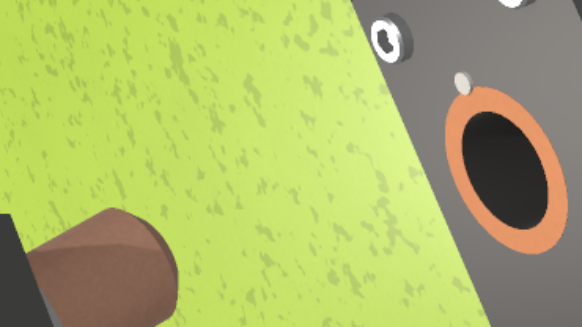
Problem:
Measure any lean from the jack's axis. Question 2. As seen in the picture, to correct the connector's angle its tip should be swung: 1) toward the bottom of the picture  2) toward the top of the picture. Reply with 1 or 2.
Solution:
1

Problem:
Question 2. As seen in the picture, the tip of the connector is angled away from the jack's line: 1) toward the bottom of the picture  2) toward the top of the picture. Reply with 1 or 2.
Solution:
2

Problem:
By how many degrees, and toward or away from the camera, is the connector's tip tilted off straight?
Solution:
6 degrees, away from the camera.

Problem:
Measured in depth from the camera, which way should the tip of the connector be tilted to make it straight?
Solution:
Toward the camera

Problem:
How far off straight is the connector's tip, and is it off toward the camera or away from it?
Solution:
6°, away from the camera

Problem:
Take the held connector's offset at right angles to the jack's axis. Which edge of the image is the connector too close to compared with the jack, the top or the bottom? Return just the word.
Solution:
top

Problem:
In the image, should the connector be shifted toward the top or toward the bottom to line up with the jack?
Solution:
Toward the bottom

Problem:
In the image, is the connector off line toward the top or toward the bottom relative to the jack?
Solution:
Toward the top

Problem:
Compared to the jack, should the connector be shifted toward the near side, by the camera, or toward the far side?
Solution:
Toward the near side, 4.3 mm.

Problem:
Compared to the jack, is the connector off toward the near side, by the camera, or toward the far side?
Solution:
Toward the far side, 4.3 mm.
